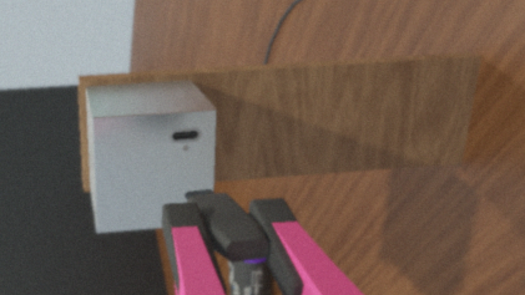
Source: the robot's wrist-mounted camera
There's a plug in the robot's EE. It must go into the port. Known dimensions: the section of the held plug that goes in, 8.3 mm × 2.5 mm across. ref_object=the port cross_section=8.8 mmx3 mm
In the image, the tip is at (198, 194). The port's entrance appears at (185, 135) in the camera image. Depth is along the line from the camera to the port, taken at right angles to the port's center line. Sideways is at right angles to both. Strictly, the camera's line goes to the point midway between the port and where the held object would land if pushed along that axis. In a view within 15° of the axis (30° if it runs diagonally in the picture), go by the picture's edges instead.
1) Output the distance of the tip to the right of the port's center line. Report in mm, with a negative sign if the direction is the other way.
-5.5

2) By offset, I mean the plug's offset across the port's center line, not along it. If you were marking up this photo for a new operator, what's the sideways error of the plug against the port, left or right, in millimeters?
Left, 5.5 mm

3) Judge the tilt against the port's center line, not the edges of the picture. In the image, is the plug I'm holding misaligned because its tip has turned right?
No

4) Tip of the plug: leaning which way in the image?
Left

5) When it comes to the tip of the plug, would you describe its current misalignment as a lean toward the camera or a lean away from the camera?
Away

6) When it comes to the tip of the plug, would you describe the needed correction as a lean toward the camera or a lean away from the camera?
Toward

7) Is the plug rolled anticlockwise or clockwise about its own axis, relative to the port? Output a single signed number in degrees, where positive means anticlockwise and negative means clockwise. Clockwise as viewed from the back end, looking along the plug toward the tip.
0

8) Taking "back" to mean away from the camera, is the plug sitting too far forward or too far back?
too far back
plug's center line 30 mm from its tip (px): (245, 248)
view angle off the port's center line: 28°
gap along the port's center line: 23.8 mm
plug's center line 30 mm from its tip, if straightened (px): (238, 266)
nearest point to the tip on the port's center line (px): (208, 171)
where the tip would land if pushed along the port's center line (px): (177, 155)
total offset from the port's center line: 7.3 mm
